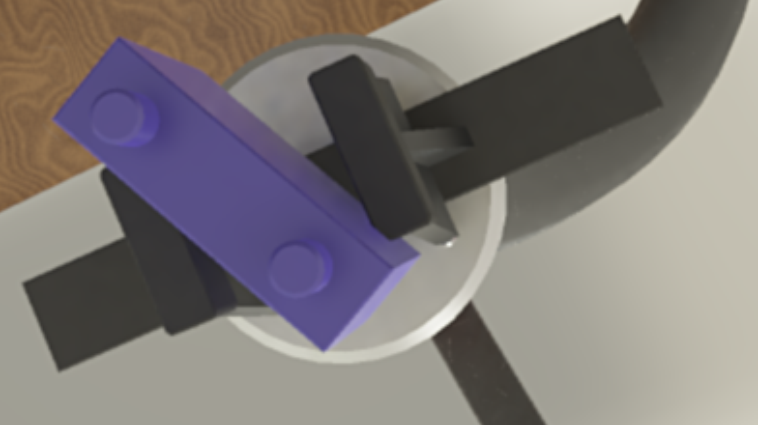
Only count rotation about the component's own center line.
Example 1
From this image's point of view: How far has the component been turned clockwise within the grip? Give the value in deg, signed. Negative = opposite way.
-26

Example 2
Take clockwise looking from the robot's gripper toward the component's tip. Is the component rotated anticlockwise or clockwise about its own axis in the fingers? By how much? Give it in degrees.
Clockwise, 26°
